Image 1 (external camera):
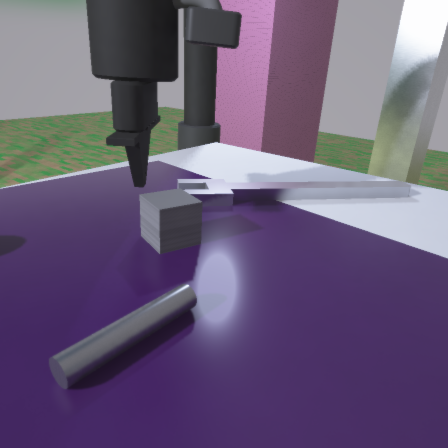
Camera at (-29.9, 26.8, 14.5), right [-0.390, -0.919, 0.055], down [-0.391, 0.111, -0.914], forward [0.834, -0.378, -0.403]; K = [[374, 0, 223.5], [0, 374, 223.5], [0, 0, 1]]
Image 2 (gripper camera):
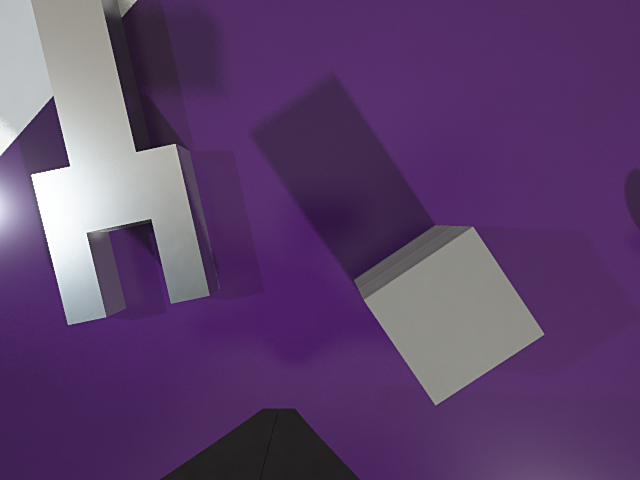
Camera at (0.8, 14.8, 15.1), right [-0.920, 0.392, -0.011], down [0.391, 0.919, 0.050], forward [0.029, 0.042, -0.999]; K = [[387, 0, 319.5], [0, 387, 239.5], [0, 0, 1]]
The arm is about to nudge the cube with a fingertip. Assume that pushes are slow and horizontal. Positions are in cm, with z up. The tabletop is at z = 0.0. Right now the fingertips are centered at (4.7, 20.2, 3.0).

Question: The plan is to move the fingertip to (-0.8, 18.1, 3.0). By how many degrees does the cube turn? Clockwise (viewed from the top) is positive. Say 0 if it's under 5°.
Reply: 31
